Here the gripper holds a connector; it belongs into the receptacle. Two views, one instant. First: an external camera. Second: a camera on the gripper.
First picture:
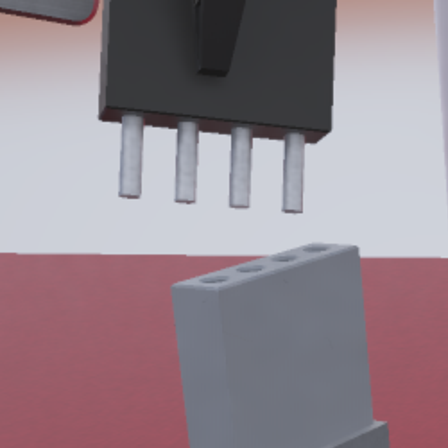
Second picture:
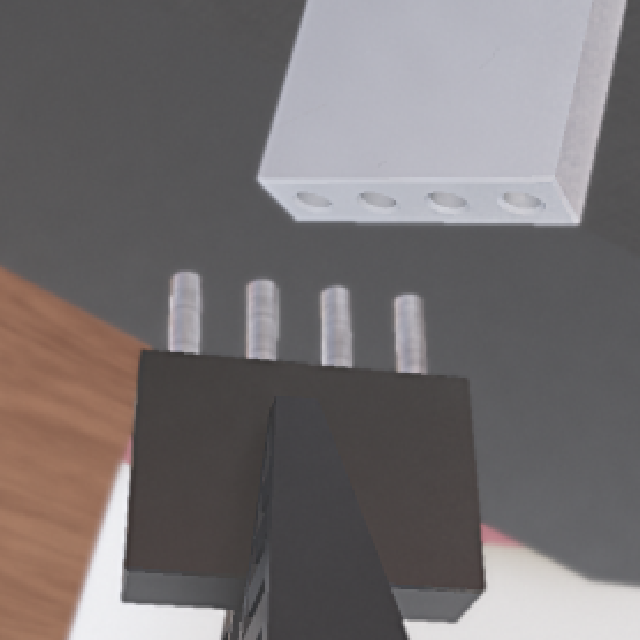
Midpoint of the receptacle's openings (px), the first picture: (268, 263)
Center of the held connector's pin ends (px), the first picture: (212, 204)
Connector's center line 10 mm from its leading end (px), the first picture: (215, 136)
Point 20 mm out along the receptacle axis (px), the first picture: (255, 132)
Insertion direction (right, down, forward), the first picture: [0.06, 0.95, 0.29]
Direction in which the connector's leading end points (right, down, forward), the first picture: [-0.03, 1.00, -0.04]
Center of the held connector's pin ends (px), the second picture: (299, 291)
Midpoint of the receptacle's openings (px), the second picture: (411, 203)
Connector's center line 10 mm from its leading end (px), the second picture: (299, 371)
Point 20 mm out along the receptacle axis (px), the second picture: (368, 381)
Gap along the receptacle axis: 11 mm
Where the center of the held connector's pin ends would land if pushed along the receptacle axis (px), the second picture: (323, 200)
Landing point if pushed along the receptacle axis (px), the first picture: (220, 277)
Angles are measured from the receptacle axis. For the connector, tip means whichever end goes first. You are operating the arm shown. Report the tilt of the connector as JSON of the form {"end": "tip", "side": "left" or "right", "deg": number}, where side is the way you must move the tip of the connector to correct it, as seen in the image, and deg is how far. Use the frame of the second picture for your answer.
{"end": "tip", "side": "right", "deg": 13}
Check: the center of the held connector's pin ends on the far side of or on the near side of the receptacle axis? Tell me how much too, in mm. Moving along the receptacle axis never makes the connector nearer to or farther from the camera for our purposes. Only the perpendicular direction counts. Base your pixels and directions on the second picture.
5 mm to the far side
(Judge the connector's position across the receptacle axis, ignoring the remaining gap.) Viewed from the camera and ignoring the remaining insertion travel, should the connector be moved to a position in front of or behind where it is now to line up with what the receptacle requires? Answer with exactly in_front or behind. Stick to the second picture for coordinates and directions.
in_front
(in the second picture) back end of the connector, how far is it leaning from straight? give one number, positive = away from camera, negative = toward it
-16°
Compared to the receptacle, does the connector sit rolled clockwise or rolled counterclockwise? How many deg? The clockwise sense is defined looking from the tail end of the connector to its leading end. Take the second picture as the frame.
36° clockwise
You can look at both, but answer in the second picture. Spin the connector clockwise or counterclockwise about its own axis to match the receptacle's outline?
Counterclockwise
